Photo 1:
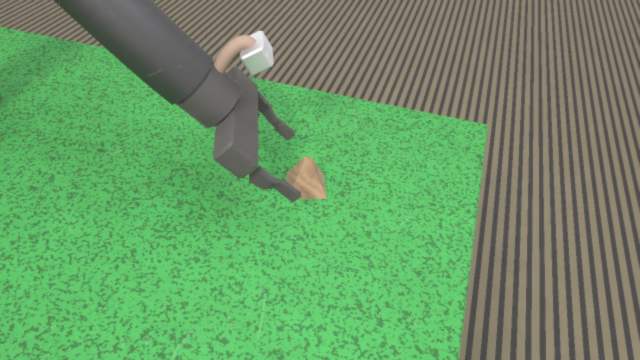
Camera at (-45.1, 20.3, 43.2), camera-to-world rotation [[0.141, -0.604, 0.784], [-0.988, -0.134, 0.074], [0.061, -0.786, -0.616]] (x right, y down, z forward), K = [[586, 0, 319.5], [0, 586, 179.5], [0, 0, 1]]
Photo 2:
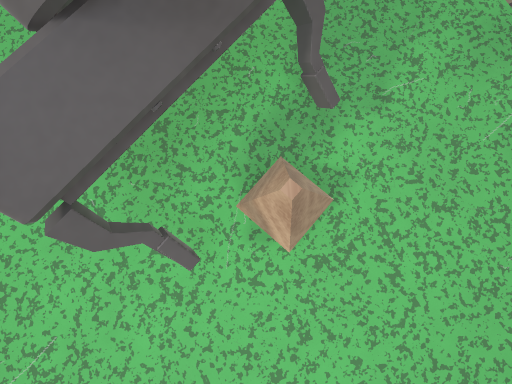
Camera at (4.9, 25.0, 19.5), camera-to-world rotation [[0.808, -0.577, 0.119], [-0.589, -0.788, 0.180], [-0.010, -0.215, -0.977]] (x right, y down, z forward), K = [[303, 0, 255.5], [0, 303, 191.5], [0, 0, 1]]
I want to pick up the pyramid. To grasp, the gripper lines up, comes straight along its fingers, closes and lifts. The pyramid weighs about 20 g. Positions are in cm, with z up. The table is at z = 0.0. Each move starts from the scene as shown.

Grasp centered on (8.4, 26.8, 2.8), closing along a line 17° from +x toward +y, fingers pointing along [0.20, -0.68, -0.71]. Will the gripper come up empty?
No.

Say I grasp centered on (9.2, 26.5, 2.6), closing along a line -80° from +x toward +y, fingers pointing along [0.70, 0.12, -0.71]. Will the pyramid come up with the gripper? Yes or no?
Yes

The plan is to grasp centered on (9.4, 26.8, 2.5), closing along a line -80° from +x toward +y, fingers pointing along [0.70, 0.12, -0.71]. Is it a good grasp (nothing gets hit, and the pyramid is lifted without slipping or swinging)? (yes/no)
yes

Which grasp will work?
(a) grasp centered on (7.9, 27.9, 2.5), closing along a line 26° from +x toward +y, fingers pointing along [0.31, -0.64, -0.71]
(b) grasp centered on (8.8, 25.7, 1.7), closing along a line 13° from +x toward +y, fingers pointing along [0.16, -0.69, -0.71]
(b)

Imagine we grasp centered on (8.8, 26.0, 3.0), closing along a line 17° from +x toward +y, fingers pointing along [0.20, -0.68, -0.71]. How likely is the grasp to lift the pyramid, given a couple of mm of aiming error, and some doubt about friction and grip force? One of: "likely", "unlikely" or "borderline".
likely
